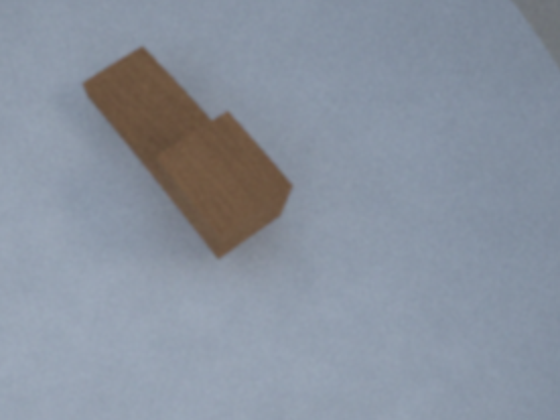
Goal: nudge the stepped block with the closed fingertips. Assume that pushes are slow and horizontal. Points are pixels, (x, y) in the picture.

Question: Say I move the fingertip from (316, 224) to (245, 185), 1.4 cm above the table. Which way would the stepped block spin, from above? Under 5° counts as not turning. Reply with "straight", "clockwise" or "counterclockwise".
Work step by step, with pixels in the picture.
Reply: In the picture, it goes mostly left.
The center of mass is at (194, 157).
The push's line passes through the center of mass.
Pushing left, through the center of mass, slides it with almost no turn.
Answer: straight
